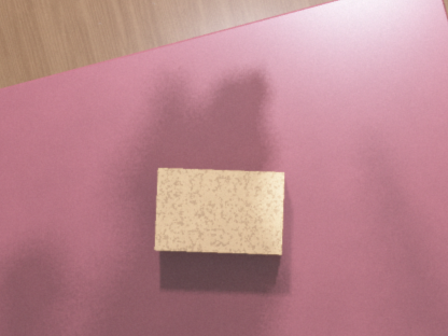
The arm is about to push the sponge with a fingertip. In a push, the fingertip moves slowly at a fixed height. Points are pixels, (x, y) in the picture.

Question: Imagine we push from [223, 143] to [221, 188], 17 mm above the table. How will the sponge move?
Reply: It slides along with almost no turn.
